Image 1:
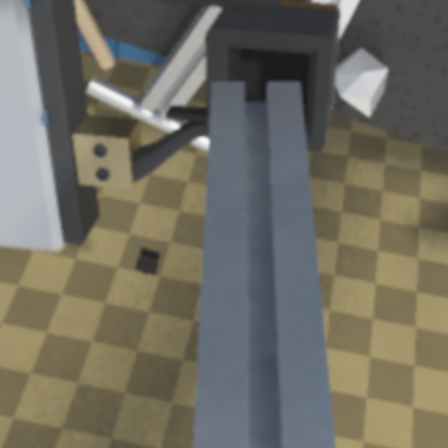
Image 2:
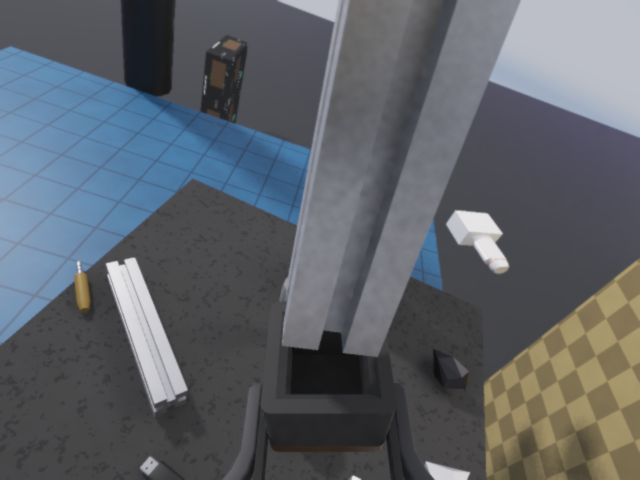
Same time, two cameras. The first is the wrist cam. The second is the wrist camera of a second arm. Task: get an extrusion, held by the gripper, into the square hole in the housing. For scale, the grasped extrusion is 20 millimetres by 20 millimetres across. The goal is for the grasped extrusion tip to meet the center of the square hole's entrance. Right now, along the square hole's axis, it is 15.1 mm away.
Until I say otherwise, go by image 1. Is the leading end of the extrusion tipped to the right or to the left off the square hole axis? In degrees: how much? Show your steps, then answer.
Leading end at (255, 117)
50 mm back along its center line: (259, 277)
If it were straight, that would be at (207, 237)
The difference has a component of 64.2 px to the right
At about 5.42 px/mm, that's 64.2 / 5.42 = 11.8 mm
Its rear end leans asin(11.8 / 50) = 14° that way, so its leading end points to the left
So: 14° left

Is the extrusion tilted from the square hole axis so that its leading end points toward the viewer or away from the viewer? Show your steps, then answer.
Leading end at (255, 117)
50 mm back along its center line: (259, 277)
If it were straight, that would be at (207, 237)
The difference has a component of 23.9 px away from the viewer
At about 4.29 px/mm, that's 23.9 / 4.29 = 5.6 mm
Its rear end leans asin(5.6 / 50) = 6° that way, so its leading end points toward the viewer
So: toward
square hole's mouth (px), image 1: (266, 92)
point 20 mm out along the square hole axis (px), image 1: (252, 127)
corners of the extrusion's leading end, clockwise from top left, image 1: (211, 82), (300, 81), (296, 151), (214, 151)
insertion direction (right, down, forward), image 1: [0.18, -0.54, 0.82]
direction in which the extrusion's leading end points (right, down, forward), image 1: [-0.01, -0.70, 0.72]
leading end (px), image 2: (328, 316)
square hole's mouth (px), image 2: (327, 351)
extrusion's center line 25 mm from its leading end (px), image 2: (354, 222)
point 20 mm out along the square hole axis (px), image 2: (329, 303)
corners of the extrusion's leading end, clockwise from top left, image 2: (287, 282), (366, 293), (377, 356), (281, 345)
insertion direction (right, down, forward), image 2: [0.00, 0.71, 0.70]
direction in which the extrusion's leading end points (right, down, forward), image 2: [-0.18, 0.82, 0.54]
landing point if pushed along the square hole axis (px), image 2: (327, 351)
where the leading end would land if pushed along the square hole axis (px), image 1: (266, 92)

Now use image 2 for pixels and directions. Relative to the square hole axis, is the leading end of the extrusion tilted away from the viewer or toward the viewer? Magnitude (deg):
12° toward
